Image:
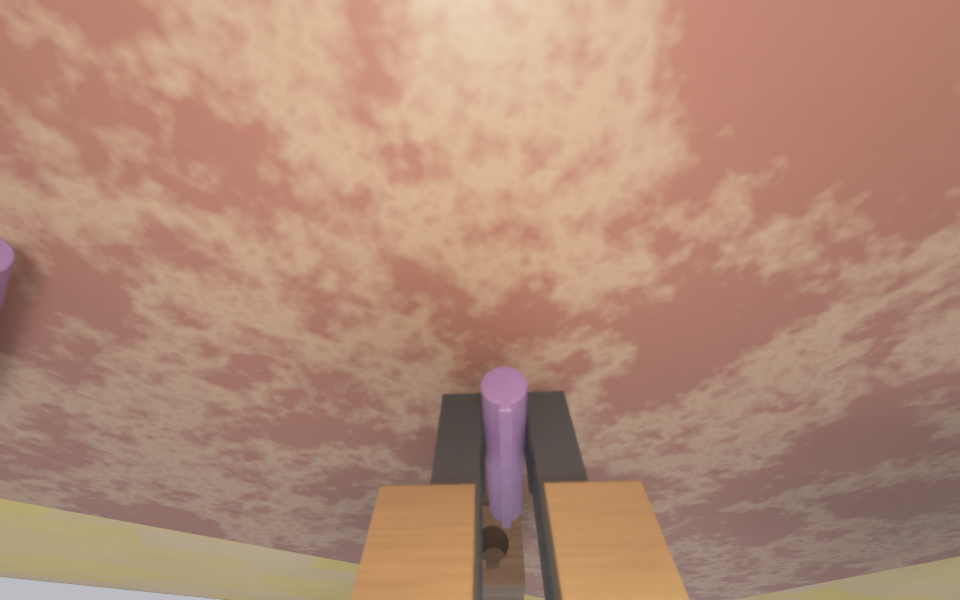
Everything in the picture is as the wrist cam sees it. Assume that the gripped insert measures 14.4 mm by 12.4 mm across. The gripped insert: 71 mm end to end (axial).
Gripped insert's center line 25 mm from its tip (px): x=505, y=472
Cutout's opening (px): x=492, y=543
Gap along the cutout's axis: 30.1 mm
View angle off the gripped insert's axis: 23.4 degrees
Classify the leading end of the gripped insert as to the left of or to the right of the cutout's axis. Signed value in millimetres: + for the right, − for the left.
5.8
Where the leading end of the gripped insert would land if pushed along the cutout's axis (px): x=505, y=532
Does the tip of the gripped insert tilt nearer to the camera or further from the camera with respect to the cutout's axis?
Nearer
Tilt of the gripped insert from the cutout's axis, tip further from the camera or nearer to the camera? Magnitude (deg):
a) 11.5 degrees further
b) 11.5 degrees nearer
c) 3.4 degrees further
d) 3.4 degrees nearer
d
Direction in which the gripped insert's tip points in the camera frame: [0.05, 0.78, 0.62]
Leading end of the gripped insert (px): x=505, y=505
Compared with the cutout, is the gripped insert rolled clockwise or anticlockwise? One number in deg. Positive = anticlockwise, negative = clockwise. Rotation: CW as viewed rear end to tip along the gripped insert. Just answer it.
0.0
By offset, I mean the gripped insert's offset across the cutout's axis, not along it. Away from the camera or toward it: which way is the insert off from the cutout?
away
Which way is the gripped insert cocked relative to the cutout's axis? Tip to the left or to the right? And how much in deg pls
Right, 0.3 degrees
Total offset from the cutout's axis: 7.1 mm
